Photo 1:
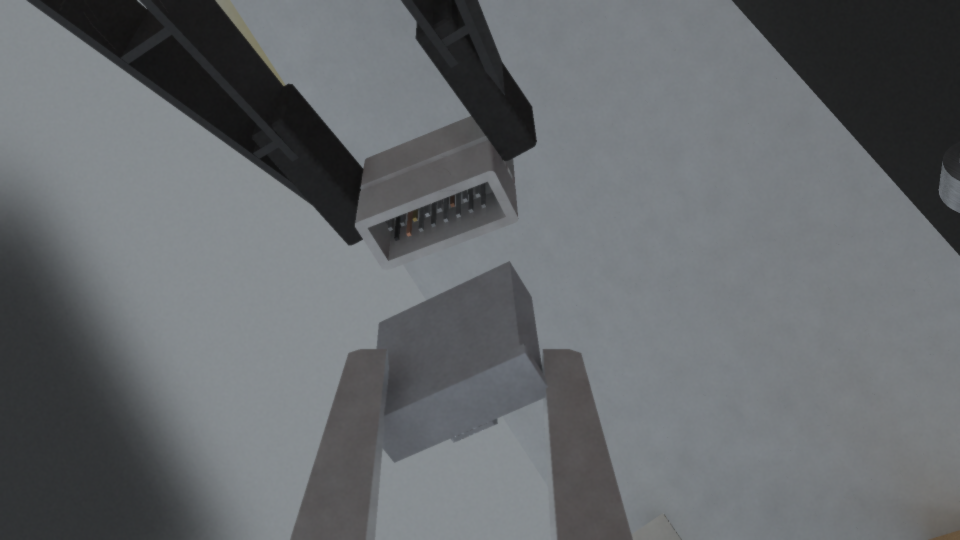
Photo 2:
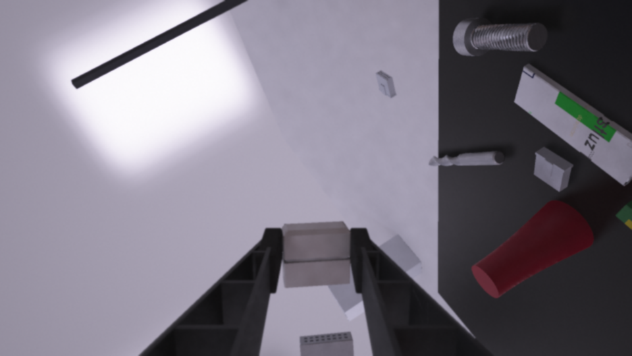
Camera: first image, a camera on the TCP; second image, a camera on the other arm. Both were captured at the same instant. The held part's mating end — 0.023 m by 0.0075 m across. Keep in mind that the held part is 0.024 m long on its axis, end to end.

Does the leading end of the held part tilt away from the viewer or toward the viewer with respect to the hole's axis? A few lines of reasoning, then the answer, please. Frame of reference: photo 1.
If it were straight, the held part would be seen about 40° from end-on
It's seen about 34° from end-on
Its back end leans 40 - 34 = 6° toward the viewer, so its leading end points away from the viewer
So: away
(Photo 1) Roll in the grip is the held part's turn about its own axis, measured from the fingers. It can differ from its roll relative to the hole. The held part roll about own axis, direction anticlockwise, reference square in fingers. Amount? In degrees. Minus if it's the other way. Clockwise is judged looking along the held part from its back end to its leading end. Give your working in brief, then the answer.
Across its leading end, its midline runs from (391, 338) to (520, 278)
Square in the fingers, that would run from (380, 310) to (528, 307)
So it's rolled about 28° anticlockwise
So: 28
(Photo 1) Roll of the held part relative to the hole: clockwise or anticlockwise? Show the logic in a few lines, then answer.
Across its leading end, its midline runs from (391, 338) to (520, 278)
Matched to the hole, that would run from (388, 334) to (522, 282)
So it's rolled about 4° anticlockwise
So: anticlockwise
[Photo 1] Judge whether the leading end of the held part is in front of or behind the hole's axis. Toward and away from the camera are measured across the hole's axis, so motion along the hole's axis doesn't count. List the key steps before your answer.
Photo 1: leading end at (454, 308), hole at (436, 222)
Photo 2: leading end at (325, 337), hole at (315, 279)
Let g be the gap along the axis, d the offset away from photo 1's camera, and s the offset to the right in photo 1
s ≈ 3.3 mm
In photo 1 it looks 13.3 mm out along the axis: 0.57 g + 0.82 d - 0.01 s = 13.3
In photo 2 it looks 24.9 mm out along the axis: 0.9 g - 0.36 d - 0.24 s = 24.9
Solving: g = 27.4 mm, d = -2.8 mm
So: in front
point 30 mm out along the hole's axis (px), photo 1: (432, 332)
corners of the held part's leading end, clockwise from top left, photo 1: (378, 321), (509, 259), (531, 295), (403, 354)
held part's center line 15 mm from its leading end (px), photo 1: (456, 368)
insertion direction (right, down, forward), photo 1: [-0.02, -0.61, 0.79]
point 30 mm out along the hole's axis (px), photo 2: (315, 342)
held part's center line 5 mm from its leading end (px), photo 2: (326, 348)
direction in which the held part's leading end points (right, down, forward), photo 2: [-0.07, -0.99, -0.14]
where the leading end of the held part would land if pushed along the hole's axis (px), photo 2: (325, 279)
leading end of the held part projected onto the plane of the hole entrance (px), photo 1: (455, 210)
